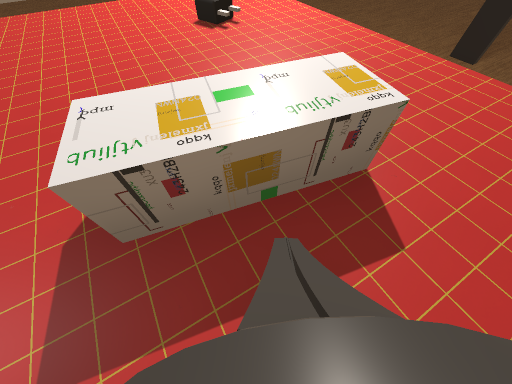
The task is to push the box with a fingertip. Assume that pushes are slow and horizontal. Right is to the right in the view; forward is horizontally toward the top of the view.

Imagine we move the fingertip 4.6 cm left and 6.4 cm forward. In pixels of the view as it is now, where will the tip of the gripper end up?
(197, 147)

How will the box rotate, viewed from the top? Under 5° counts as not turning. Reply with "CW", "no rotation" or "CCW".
CW

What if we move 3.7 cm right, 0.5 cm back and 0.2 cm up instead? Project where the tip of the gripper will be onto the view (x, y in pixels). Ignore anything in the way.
(383, 265)

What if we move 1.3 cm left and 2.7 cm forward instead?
(254, 199)
